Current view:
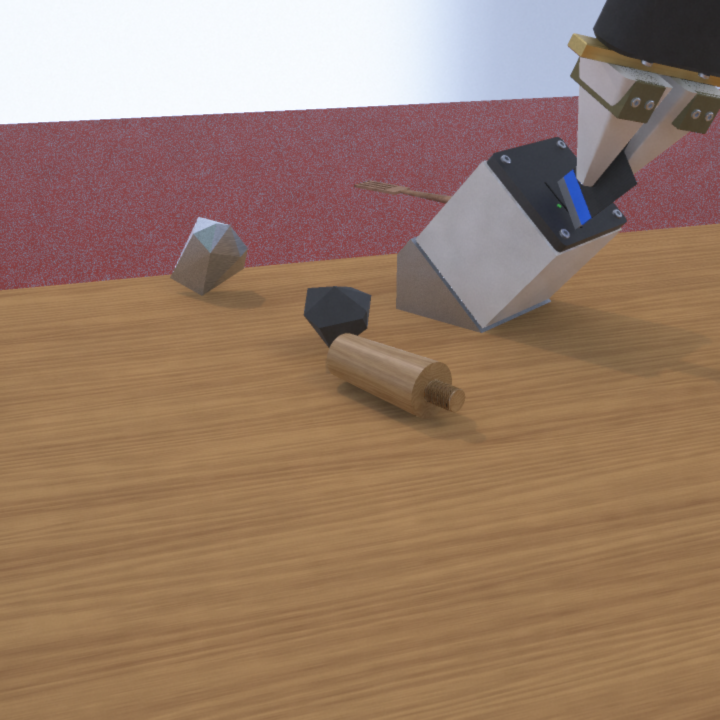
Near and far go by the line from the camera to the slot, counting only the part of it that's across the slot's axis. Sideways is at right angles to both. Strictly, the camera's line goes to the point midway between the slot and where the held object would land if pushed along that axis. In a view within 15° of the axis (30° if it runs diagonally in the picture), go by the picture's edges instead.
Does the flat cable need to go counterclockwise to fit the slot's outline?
Yes
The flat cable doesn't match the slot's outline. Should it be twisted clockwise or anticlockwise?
anticlockwise
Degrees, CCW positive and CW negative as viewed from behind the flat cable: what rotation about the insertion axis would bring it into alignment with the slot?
23°
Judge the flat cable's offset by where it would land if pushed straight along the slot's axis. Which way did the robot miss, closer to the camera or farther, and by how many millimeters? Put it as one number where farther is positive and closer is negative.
-1.5 mm
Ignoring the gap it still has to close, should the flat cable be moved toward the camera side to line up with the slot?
No
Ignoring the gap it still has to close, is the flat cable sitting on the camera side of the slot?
Yes
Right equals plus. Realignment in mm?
-1.4 mm
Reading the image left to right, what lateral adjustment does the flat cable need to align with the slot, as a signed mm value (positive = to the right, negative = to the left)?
-1.4 mm
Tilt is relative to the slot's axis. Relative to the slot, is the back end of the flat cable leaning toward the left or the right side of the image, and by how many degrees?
Toward the right side, 7 degrees
